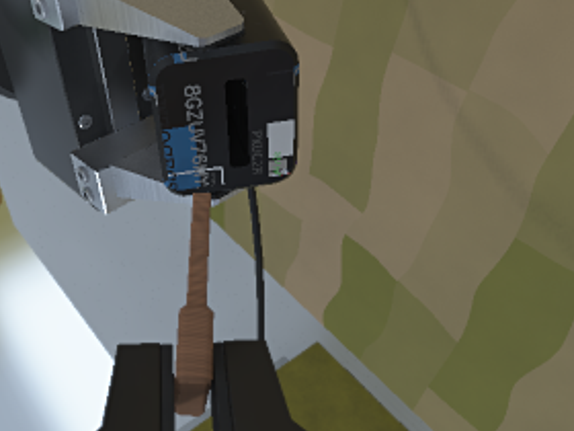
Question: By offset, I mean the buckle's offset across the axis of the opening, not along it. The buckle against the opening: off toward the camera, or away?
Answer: away

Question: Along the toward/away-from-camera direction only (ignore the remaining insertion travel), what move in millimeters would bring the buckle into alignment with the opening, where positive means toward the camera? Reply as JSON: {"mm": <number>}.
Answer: {"mm": 12.4}

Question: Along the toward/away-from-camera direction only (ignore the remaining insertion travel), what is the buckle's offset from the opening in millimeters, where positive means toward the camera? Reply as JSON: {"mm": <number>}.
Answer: {"mm": -12.4}

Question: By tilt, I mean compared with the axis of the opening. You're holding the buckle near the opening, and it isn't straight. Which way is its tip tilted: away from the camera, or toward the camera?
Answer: toward

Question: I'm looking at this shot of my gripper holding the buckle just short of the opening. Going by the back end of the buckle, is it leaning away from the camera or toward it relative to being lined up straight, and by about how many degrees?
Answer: Away from the camera, 19°

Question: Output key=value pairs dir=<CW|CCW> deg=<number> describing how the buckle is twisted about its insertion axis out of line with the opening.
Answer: dir=CW deg=7

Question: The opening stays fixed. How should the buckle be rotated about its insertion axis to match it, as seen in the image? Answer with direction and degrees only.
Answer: counterclockwise 7 degrees

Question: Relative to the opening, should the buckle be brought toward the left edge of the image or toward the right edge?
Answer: It should be brought toward the right edge.

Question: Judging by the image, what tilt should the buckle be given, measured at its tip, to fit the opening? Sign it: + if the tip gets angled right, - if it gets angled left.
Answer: -14°

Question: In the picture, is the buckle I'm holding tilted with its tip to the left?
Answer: No

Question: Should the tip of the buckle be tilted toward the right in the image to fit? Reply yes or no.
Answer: no
